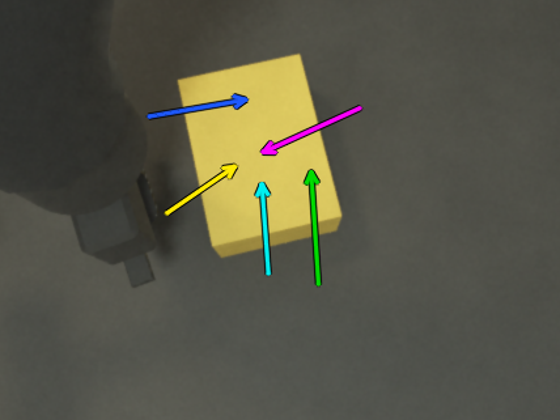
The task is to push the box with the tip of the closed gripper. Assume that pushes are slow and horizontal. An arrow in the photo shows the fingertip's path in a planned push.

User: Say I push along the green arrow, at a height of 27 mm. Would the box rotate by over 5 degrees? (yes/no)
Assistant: yes
